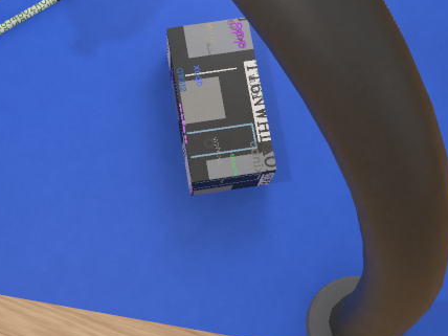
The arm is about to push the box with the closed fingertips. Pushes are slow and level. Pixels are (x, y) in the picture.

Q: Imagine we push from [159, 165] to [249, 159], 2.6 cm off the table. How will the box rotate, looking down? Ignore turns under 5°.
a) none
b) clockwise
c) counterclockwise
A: c
